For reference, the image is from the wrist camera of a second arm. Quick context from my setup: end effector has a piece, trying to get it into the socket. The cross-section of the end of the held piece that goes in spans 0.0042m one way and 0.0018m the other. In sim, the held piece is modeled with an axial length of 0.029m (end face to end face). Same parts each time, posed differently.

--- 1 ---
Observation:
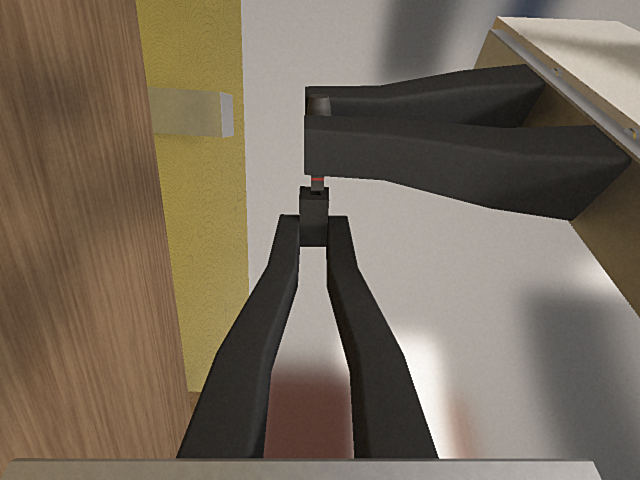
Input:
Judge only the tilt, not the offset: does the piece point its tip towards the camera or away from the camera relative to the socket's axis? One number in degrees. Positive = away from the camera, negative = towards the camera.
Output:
-7
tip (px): (317, 189)

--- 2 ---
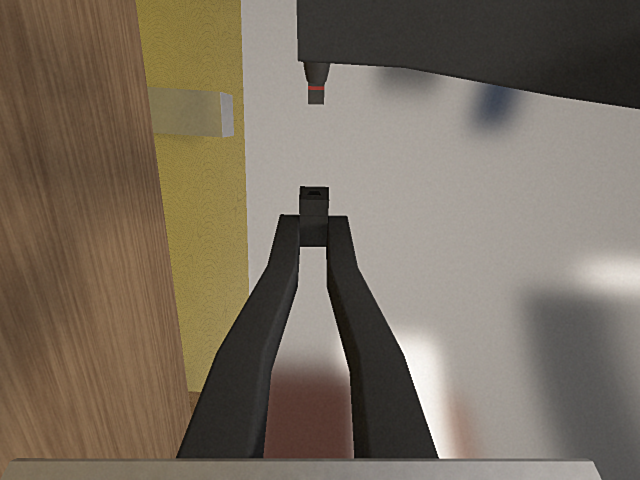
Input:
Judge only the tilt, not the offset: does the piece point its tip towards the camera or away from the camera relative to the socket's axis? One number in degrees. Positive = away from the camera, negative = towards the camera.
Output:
0
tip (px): (316, 103)

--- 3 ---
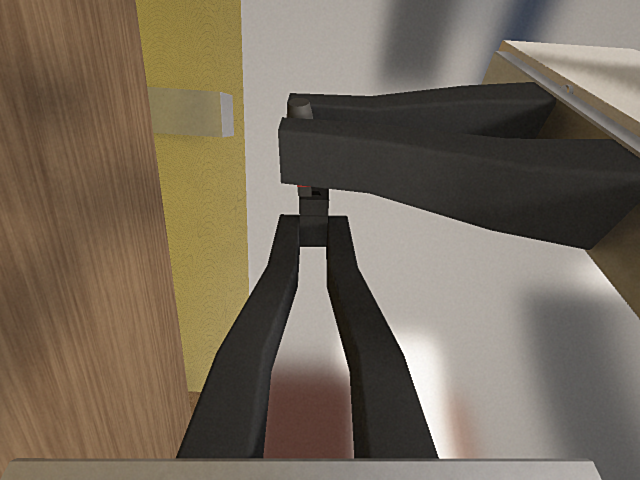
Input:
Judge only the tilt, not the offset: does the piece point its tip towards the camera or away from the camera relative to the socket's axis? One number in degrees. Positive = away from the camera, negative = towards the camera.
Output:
2
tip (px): (305, 194)

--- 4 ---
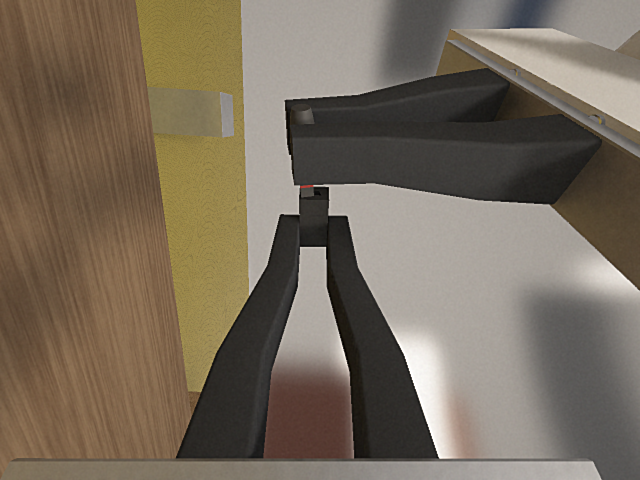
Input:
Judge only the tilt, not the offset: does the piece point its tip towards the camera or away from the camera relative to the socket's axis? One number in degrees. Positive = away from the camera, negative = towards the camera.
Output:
-1
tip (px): (307, 195)

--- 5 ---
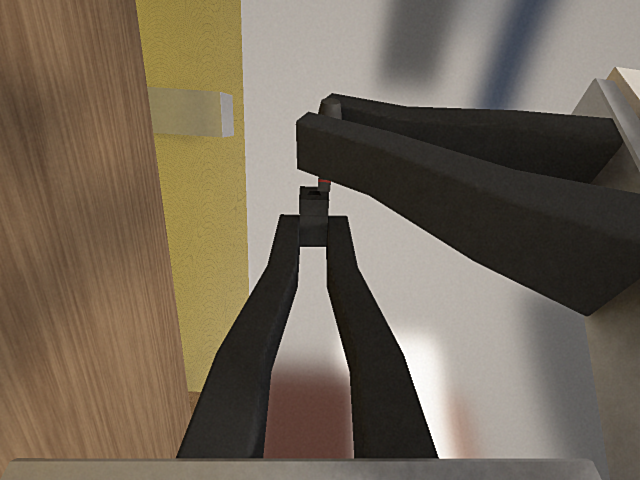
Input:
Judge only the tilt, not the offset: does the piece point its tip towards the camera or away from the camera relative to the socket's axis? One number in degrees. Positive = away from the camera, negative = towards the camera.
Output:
-2
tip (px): (323, 190)

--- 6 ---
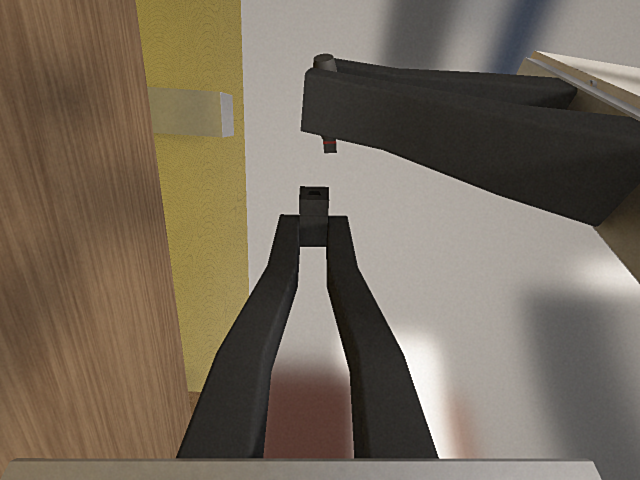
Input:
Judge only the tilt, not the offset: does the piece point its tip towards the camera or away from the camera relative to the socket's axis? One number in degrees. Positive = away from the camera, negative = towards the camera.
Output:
6
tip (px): (330, 151)

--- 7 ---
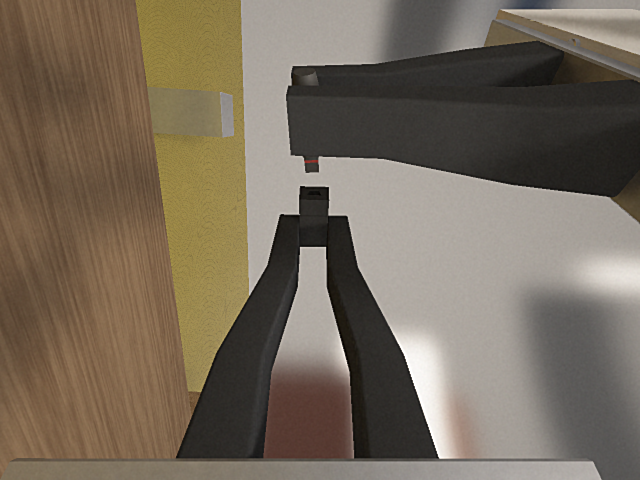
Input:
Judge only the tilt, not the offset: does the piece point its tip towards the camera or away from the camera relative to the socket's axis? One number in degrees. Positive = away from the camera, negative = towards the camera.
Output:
4
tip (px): (312, 170)

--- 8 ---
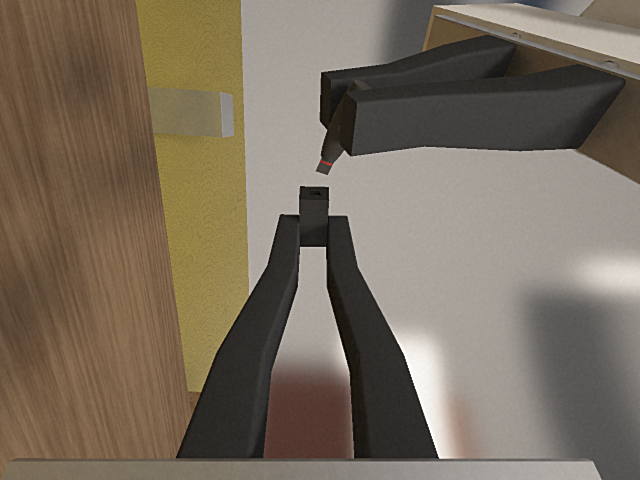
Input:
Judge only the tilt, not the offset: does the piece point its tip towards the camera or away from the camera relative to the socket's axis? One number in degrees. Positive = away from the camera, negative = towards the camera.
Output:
1
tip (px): (321, 171)
